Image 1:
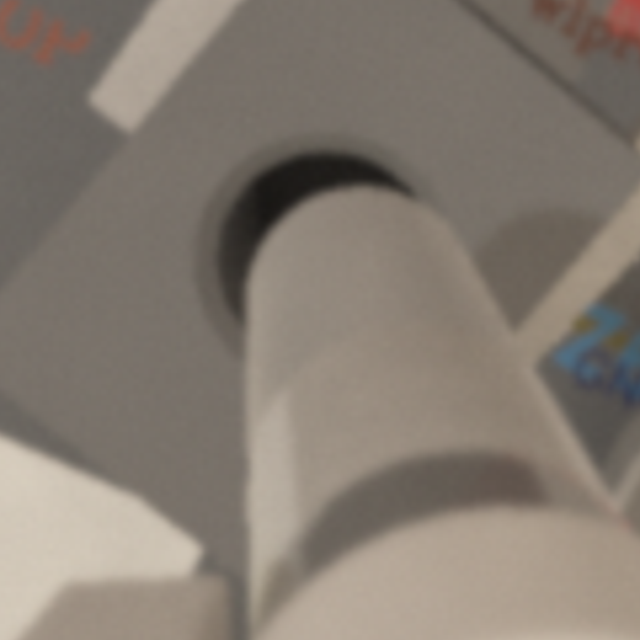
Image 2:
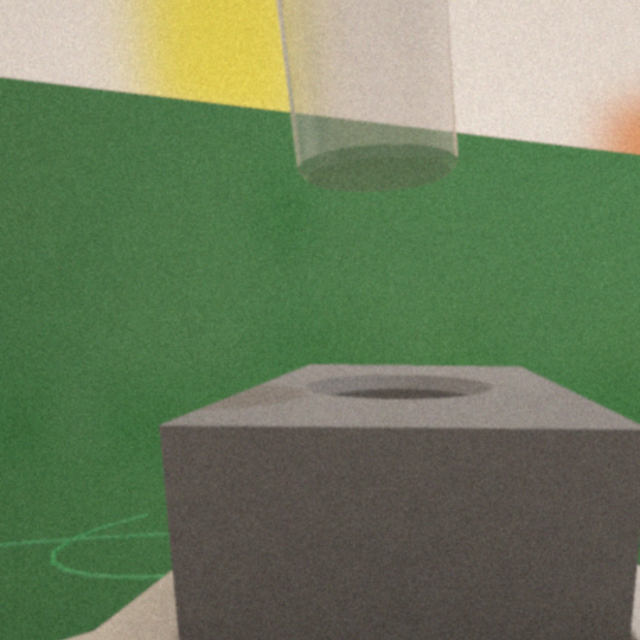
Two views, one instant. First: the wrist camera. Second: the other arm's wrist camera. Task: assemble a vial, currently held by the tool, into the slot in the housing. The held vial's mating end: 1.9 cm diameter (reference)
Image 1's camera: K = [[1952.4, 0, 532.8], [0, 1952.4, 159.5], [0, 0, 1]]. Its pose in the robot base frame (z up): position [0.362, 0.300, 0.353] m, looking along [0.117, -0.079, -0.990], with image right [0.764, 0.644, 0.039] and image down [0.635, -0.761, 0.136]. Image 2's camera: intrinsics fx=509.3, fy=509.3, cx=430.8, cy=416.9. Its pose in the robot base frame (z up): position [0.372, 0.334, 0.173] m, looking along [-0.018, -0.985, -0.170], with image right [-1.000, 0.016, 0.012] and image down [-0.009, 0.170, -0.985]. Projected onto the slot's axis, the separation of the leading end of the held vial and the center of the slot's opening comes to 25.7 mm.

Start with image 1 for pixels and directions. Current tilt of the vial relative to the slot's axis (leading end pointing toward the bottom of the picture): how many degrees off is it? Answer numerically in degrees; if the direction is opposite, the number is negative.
-1
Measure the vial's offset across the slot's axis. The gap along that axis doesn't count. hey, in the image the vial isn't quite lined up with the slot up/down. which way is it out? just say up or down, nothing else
up
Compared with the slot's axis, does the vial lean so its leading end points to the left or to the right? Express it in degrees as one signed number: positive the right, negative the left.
-5
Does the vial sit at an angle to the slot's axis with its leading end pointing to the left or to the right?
Left
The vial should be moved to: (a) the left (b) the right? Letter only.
a
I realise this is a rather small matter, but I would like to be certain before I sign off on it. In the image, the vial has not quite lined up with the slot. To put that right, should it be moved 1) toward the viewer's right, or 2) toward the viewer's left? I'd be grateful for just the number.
2
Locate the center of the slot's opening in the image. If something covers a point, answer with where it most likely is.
(325, 262)
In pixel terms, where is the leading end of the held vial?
(360, 296)
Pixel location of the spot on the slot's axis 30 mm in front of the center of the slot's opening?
(306, 325)
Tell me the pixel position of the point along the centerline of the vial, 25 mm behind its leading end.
(381, 370)
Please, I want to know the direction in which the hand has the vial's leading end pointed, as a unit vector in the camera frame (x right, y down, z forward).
[-0.15, -0.15, 0.98]
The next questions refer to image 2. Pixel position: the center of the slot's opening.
(400, 384)
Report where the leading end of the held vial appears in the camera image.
(379, 176)
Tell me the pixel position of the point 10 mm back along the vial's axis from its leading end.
(371, 83)
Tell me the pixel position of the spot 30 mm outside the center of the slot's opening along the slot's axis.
(400, 149)
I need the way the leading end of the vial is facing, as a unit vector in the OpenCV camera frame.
[0.08, 0.97, 0.23]
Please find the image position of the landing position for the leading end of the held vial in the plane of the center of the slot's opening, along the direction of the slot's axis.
(381, 388)
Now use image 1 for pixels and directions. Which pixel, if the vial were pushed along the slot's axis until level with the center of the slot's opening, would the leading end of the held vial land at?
(370, 246)
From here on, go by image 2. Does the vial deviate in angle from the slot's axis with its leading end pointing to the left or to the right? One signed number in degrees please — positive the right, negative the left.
+5
